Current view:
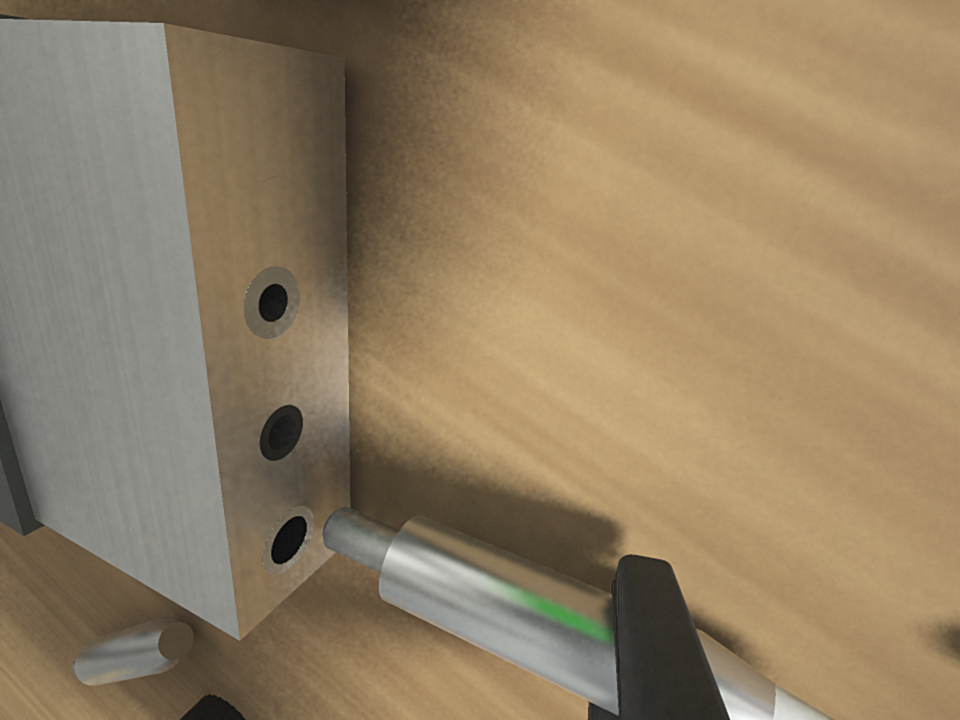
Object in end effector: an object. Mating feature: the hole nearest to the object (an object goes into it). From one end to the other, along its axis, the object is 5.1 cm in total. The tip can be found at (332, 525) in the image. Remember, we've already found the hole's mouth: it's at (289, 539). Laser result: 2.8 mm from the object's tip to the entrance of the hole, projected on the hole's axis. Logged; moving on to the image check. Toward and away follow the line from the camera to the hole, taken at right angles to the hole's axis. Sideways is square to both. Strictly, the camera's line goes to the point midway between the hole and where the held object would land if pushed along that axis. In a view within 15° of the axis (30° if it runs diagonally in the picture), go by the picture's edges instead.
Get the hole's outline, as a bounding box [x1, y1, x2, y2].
[270, 515, 306, 564]
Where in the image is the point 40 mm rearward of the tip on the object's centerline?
(644, 665)
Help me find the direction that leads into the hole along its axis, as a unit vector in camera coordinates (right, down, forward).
[-0.89, -0.24, 0.38]
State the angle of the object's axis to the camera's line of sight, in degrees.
60 degrees
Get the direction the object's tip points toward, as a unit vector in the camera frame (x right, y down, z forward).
[-0.89, -0.24, 0.38]
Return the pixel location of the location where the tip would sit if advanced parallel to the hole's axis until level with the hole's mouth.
(315, 517)
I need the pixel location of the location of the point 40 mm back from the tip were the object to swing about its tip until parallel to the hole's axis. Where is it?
(644, 665)
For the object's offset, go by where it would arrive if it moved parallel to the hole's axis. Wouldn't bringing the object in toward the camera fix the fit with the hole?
Yes
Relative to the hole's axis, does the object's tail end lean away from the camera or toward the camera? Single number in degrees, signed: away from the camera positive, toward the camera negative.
0
